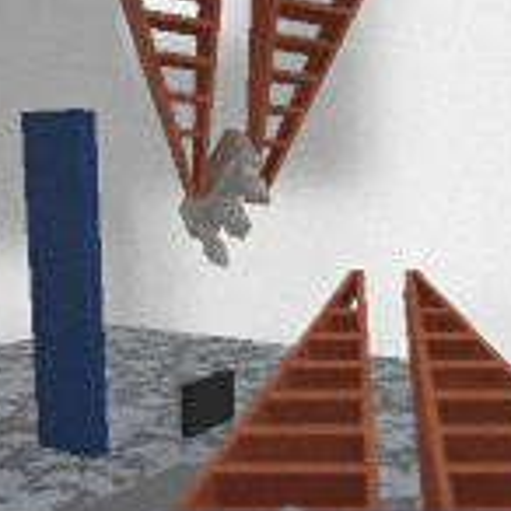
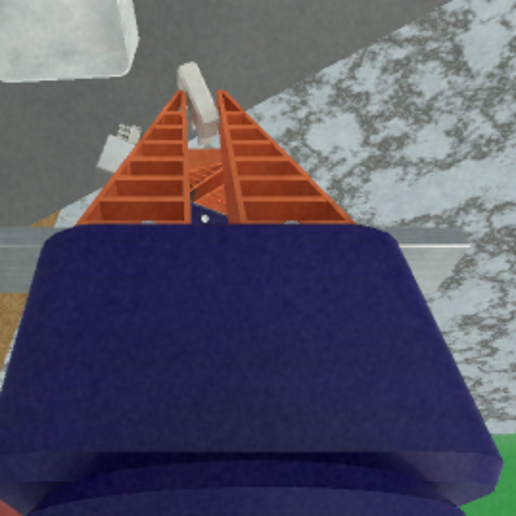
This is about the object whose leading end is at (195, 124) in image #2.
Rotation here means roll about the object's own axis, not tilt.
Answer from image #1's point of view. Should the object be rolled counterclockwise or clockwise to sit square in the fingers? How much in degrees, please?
20 degrees counterclockwise

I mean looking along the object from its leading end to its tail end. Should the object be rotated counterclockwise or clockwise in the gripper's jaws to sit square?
Counterclockwise

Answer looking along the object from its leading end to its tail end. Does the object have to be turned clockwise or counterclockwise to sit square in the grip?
Counterclockwise
